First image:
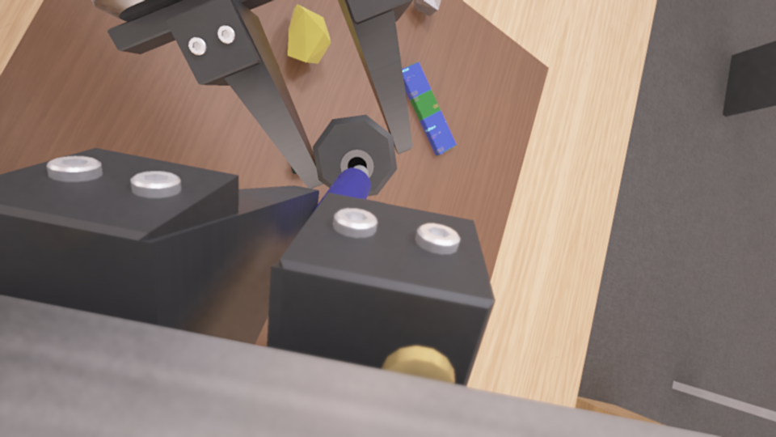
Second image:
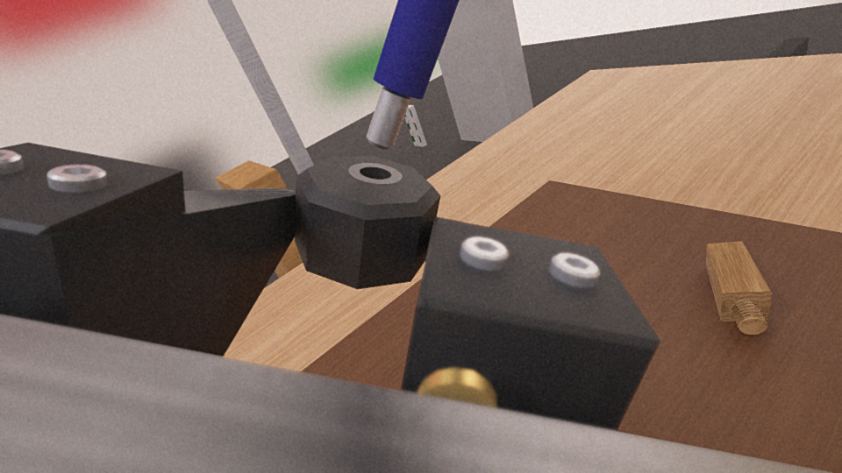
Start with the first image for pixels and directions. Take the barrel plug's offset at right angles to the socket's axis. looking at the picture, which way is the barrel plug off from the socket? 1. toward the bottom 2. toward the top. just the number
1
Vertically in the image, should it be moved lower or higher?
Higher
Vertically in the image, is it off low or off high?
Low
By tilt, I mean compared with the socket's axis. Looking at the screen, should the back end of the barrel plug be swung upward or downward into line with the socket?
upward
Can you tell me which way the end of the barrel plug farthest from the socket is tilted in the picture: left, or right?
Left
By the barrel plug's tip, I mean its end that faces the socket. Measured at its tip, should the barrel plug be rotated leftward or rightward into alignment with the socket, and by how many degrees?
Leftward, 9°
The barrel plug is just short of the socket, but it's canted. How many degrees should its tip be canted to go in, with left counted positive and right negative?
+9°
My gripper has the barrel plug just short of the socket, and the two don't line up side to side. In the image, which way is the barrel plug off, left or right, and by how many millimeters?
Right, 1.0 mm
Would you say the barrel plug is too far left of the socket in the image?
No
